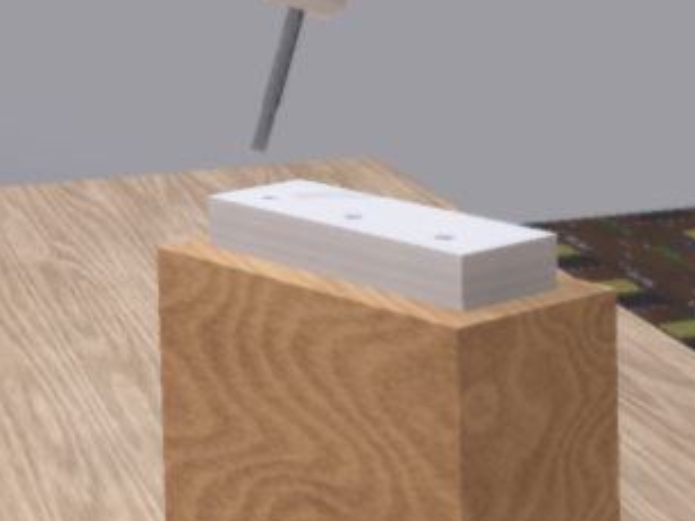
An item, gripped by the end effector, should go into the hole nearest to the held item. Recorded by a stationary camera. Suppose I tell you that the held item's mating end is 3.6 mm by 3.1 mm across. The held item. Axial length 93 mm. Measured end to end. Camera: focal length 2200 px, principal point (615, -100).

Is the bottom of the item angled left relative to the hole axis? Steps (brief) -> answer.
Bottom at (258, 151)
30 mm back along its center line: (294, 18)
If it were straight, that would be at (254, 14)
The difference has a component of 40.3 px right
At about 4.63 px/mm, that's 40.3 / 4.63 = 8.7 mm
Its tail end leans asin(8.7 / 30) = 17° that way, so its bottom points left
Answer: yes
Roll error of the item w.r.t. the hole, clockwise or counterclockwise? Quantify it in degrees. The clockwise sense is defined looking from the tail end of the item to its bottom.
Hard to tell from this view: probably between 30° clockwise and 32° counterclockwise. A closer look or another angle would help.
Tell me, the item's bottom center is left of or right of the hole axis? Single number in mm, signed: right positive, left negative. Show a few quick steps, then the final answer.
Bottom at (258, 151), hole at (271, 197)
Gap along the axis ≈ 9.8 mm
Pushed straight in, it lands at (259, 195)
Its miss has a component of 12.3 px left
Scale that way ≈ 4.65 px/mm
Offset = 12.3 / 4.65 = 2.6 mm
Answer: -2.6
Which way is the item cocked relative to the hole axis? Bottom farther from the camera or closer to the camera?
closer
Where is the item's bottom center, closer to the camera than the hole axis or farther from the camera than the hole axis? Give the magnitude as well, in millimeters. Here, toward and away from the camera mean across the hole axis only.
Can't tell exactly from this view: probably between 6.0 mm closer and 5.0 mm farther. I'd look again from closer, or from another side.
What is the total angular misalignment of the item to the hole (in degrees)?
20°
